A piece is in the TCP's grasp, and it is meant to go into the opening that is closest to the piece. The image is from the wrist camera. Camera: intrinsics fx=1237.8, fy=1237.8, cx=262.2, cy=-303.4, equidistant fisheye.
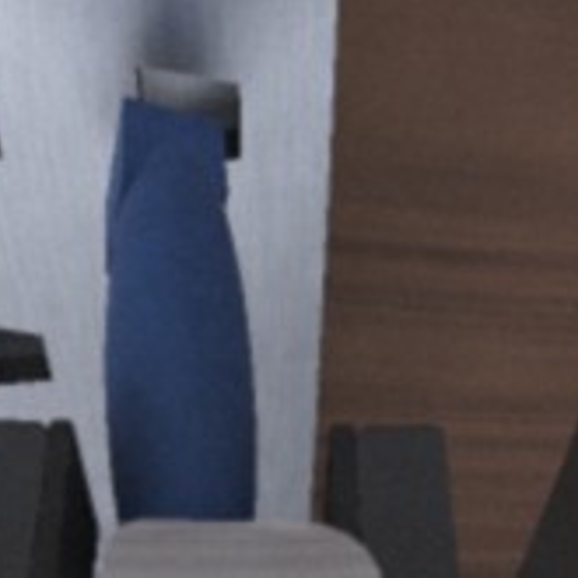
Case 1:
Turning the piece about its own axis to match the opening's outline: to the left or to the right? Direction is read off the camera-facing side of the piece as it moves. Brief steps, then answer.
Across its tip, its midline runs from (115, 149) to (210, 155)
Matched to the opening, that would run from (115, 155) to (210, 150)
So it's rolled about 11° to the right
Answer: left
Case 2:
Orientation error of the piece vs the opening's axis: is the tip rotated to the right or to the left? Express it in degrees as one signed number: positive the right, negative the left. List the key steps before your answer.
Tip at (162, 153)
30 mm back along its center line: (177, 394)
If it were straight, that would be at (155, 394)
The difference has a component of 22.5 px to the right
At about 11.29 px/mm, that's 22.5 / 11.29 = 2.0 mm
Its back end leans asin(2.0 / 30) = 4° that way, so its tip points to the left
Answer: -4
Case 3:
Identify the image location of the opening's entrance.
(191, 123)
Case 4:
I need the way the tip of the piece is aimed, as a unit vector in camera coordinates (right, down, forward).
[-0.10, -0.46, 0.88]
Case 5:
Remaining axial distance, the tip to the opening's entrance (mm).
4.9 mm
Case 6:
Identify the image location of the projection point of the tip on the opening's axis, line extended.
(190, 156)
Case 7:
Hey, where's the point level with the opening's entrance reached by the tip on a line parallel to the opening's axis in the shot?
(164, 120)
